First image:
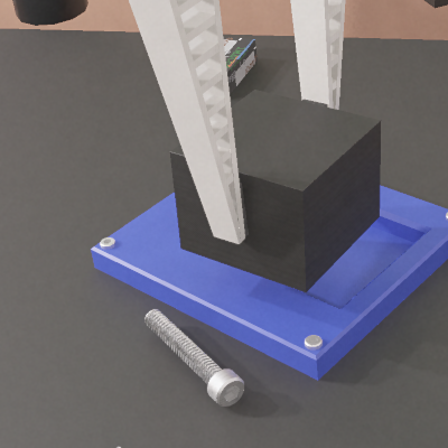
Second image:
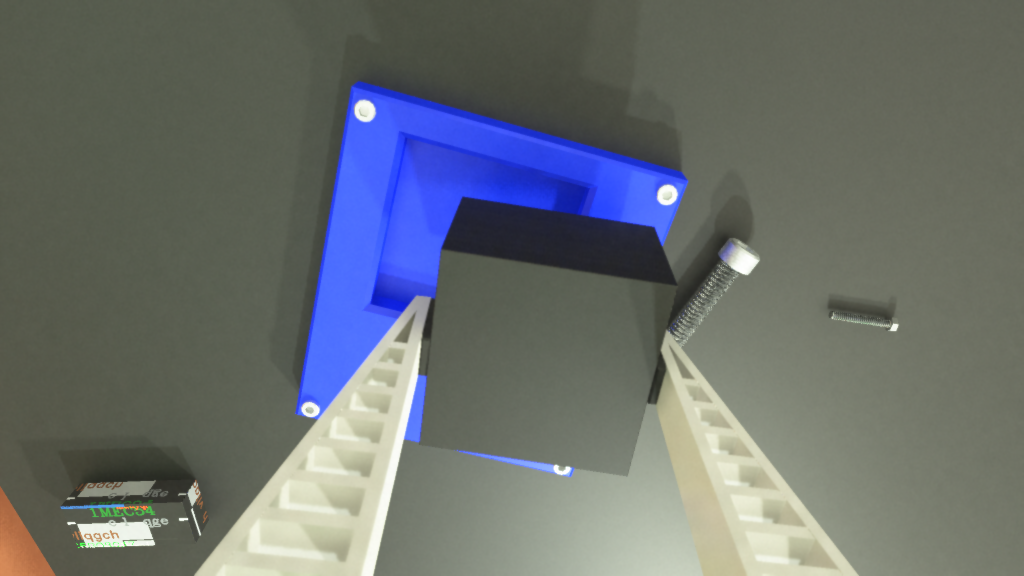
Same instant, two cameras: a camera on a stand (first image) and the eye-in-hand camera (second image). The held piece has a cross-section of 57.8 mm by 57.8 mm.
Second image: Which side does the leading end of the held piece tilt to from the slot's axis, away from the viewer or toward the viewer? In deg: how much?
away, 1°
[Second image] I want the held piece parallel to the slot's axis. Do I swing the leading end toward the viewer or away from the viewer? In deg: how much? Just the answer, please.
toward, 1°
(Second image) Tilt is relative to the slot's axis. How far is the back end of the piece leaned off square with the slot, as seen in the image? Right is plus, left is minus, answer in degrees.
-2°
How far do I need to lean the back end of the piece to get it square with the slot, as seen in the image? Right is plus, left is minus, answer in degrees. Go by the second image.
2°
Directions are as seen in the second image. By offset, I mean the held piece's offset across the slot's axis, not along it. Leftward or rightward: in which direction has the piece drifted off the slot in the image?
Rightward
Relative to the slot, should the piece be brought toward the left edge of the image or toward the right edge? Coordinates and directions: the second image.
It should be brought toward the left edge.
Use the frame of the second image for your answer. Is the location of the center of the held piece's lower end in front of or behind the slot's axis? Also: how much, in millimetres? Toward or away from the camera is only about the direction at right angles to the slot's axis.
behind, 8 mm
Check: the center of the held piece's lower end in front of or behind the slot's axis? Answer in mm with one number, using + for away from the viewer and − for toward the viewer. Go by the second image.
8
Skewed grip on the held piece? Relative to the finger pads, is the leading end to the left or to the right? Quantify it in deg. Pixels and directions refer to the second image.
right, 3°
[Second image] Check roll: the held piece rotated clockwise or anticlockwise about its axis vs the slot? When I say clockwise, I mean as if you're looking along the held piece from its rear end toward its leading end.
anticlockwise
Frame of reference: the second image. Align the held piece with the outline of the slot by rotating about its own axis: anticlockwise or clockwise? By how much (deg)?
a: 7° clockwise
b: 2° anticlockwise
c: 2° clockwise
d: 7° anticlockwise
a
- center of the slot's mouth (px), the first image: [324, 241]
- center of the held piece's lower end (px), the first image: [281, 233]
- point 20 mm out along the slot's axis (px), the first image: [322, 202]
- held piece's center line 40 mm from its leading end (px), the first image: [277, 146]
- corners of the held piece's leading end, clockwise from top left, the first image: [180, 249], [260, 181], [379, 217], [306, 293]
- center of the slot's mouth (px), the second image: [475, 250]
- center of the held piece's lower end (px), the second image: [542, 298]
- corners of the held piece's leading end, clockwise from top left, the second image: [462, 196], [654, 226], [614, 390], [442, 363]
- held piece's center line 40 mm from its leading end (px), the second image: [540, 362]
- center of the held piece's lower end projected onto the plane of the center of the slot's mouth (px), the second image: [541, 275]
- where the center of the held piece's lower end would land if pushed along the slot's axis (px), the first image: [284, 268]
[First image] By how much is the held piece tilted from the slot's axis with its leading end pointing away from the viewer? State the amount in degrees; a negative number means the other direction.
-1
